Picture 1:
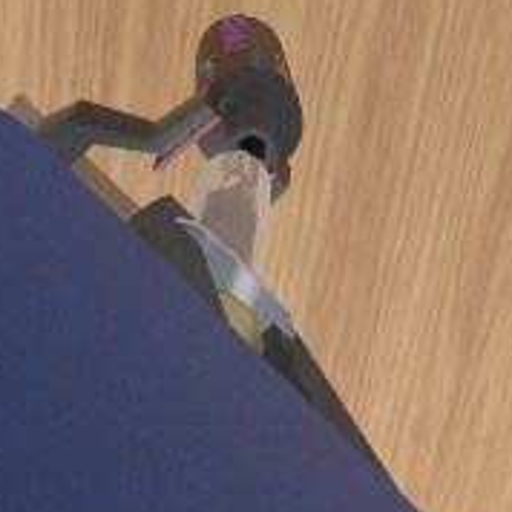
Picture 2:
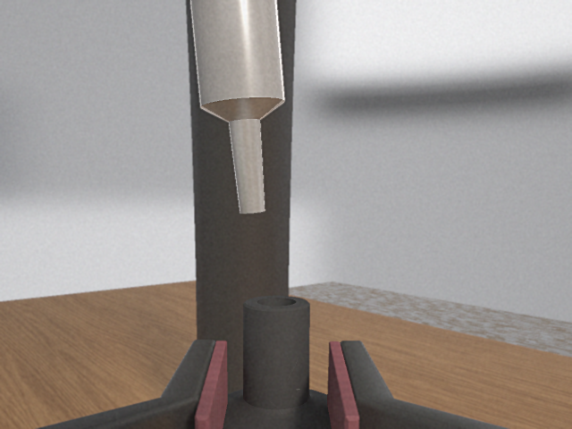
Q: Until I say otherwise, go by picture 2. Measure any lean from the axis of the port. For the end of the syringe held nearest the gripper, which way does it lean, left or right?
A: left
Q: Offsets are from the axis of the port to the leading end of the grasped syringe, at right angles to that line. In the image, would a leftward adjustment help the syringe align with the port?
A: No
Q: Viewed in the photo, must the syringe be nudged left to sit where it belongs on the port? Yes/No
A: No
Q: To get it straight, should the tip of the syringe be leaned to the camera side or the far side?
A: Lean it 3° to the camera side.
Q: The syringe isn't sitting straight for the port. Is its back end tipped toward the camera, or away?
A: Toward
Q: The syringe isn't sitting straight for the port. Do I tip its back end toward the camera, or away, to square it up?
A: Away
